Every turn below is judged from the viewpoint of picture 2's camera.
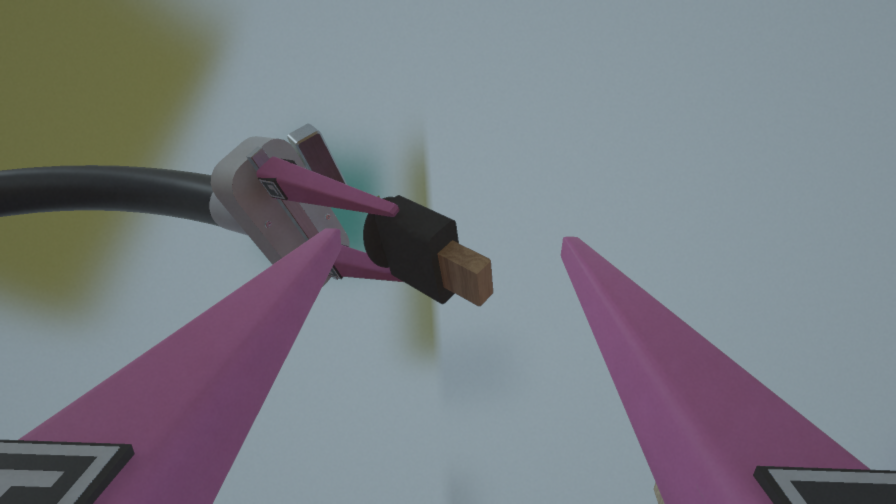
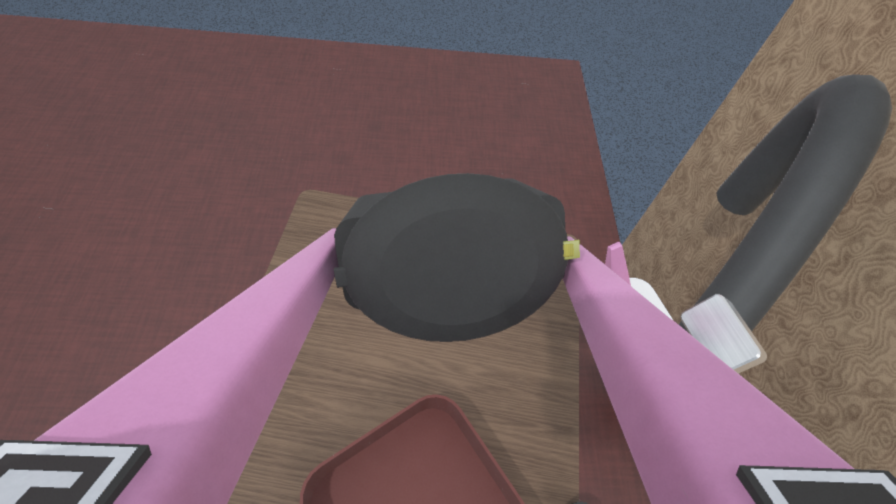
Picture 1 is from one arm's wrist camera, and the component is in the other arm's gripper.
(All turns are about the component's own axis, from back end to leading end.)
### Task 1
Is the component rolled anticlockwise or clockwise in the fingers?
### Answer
anticlockwise
